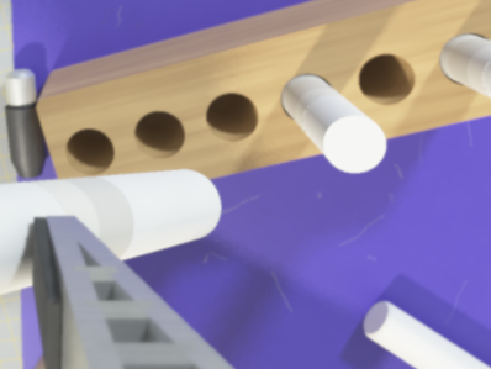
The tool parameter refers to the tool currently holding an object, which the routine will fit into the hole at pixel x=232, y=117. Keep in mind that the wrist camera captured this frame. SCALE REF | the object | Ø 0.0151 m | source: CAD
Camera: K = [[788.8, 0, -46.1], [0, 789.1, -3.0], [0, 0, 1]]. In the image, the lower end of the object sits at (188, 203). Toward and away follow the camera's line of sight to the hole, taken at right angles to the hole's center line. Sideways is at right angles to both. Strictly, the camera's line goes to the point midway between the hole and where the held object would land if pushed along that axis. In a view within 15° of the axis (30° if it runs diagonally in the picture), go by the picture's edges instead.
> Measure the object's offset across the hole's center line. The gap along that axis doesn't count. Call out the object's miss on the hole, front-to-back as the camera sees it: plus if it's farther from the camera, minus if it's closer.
-11.2 mm
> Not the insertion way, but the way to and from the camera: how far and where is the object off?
11.2 mm too close to the camera
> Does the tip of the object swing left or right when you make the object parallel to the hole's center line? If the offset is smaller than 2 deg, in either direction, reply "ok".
left
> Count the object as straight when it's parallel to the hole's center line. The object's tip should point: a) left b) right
a
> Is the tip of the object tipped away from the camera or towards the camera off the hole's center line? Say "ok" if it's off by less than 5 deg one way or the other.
away
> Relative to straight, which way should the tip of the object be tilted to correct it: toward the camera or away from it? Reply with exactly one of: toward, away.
toward
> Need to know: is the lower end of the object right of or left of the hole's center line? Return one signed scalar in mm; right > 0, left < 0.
-19.2
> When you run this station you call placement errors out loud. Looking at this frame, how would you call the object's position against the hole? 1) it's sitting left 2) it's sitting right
1
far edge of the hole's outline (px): (241, 140)
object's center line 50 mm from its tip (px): (85, 222)
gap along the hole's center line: 91.4 mm
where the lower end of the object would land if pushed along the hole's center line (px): (163, 105)
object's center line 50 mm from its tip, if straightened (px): (216, 314)
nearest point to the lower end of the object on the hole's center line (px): (292, 223)
